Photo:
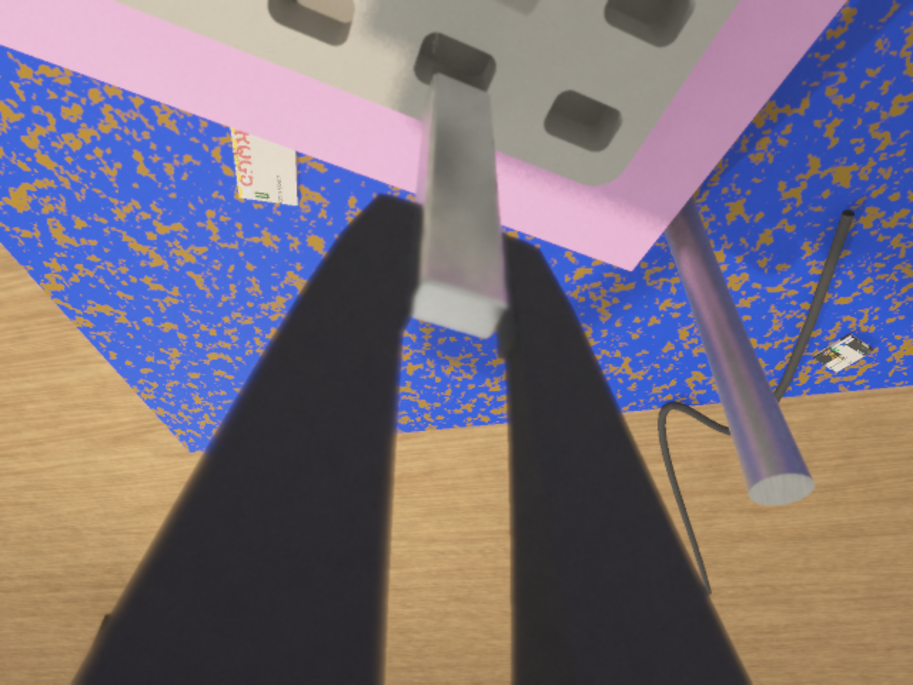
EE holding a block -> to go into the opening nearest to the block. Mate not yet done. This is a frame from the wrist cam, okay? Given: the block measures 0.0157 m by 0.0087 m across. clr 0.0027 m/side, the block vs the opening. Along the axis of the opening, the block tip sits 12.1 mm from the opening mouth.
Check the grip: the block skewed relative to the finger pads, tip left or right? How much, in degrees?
0°
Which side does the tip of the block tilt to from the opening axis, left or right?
Left
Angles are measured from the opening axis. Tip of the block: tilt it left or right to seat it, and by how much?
Right by 2°
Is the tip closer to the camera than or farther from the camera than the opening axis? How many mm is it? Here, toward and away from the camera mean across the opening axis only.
Farther, 2.4 mm
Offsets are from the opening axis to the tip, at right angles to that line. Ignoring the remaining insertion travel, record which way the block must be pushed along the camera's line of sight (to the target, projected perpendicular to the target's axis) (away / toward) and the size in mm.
Toward, 2.4 mm
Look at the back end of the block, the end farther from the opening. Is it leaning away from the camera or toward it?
Toward it
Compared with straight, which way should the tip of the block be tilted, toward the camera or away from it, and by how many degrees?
Toward the camera, 2°
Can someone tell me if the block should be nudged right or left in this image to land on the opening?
It should be nudged left.
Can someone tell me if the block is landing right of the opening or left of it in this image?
It's landing right of it.
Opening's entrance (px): (455, 68)
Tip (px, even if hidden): (457, 98)
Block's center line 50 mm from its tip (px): (456, 203)
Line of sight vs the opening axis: 22°
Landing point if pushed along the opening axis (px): (458, 78)
